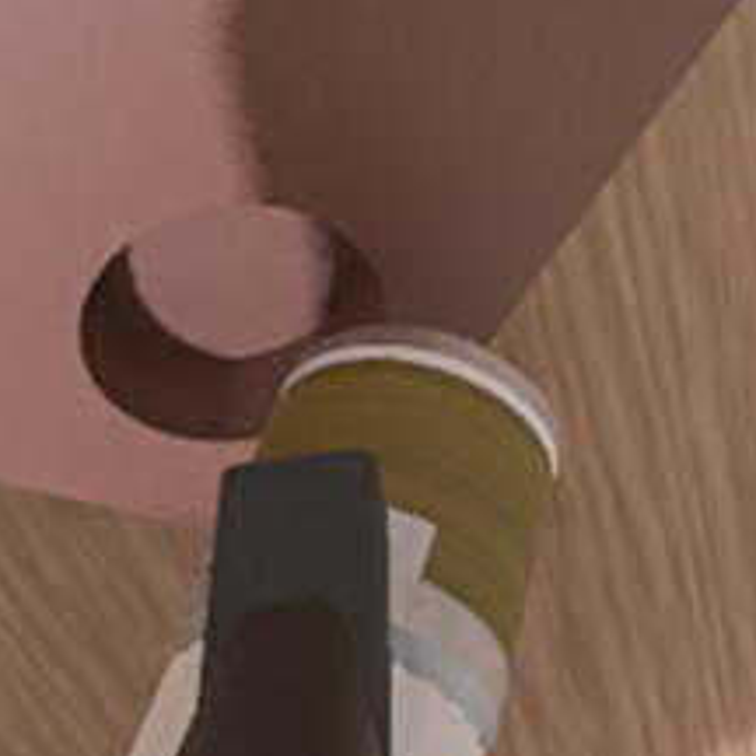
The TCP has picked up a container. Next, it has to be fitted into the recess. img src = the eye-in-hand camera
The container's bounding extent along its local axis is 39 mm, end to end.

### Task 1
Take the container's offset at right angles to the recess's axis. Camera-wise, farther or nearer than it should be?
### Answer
Farther
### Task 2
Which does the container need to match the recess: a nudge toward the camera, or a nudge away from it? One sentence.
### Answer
It needs a nudge toward the camera.
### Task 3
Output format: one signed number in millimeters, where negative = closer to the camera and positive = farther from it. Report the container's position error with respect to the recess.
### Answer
2.5
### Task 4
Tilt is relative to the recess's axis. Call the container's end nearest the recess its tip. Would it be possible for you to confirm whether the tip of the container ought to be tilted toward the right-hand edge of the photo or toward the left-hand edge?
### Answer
It ought to be tilted toward the left-hand edge.
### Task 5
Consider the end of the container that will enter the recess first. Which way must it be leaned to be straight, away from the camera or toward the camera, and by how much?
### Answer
Away from the camera, 5°
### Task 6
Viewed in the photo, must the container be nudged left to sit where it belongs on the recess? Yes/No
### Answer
Yes
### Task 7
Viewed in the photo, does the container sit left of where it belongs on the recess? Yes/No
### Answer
No
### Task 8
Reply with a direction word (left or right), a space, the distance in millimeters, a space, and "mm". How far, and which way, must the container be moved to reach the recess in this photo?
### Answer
left 13.4 mm
